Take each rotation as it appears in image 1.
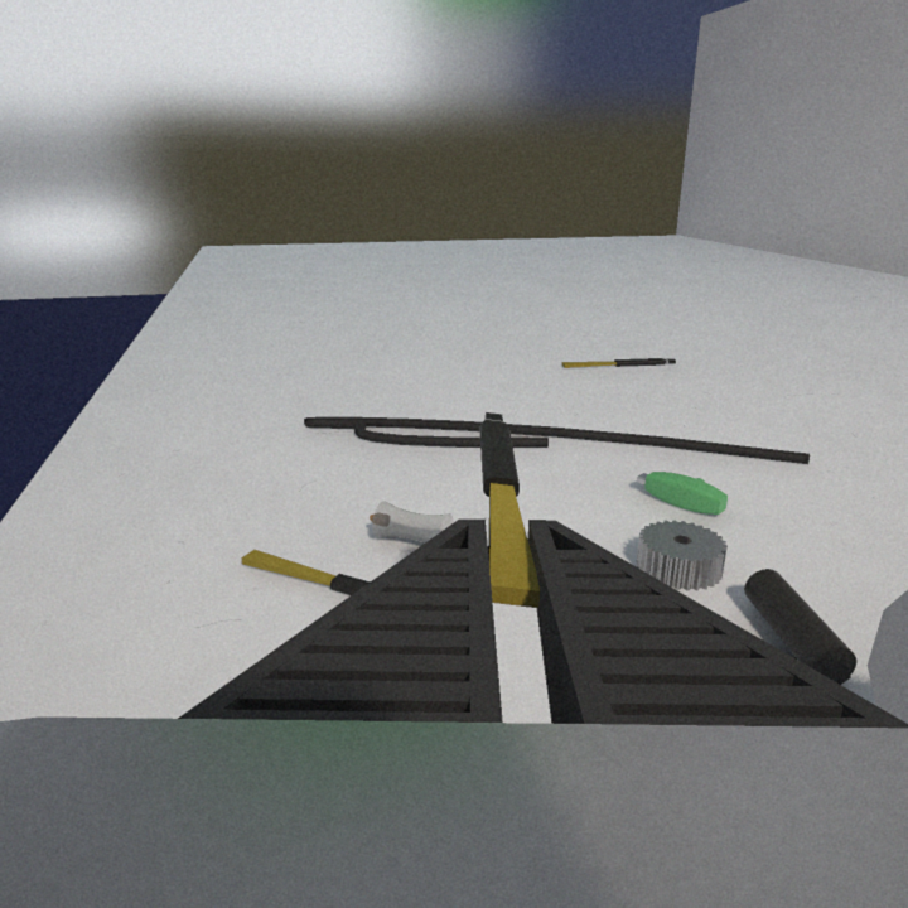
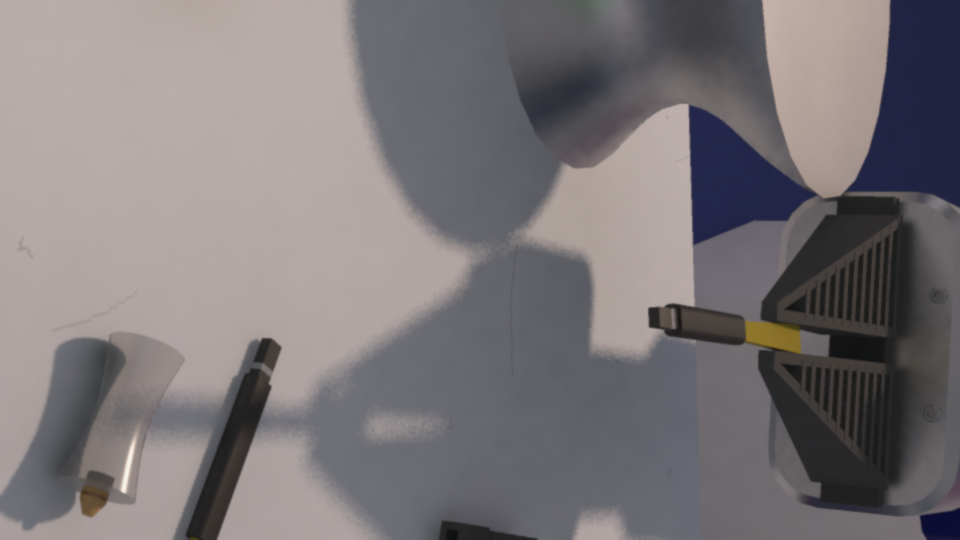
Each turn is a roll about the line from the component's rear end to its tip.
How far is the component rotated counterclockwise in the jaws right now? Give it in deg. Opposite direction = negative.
-7
